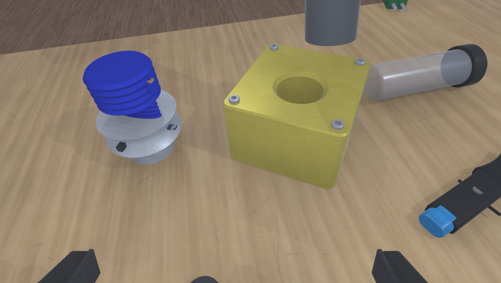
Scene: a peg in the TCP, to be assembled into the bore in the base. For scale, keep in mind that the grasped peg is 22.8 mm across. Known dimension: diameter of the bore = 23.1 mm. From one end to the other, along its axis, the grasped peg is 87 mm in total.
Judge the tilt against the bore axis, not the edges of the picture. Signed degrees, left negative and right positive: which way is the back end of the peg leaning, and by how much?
-5°

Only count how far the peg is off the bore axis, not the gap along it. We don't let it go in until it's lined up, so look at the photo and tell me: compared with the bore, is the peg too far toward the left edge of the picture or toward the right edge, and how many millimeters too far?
Toward the right edge, 11.0 mm

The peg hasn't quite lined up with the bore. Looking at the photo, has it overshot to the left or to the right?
It has overshot to the right.

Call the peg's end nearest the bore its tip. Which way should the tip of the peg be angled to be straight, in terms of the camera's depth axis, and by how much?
Away from the camera, 9°

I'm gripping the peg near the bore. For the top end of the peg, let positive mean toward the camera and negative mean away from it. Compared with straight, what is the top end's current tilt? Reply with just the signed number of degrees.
-9

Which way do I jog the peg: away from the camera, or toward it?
toward

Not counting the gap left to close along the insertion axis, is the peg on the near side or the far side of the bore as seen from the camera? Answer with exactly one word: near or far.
far

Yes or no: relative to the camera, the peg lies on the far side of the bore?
Yes
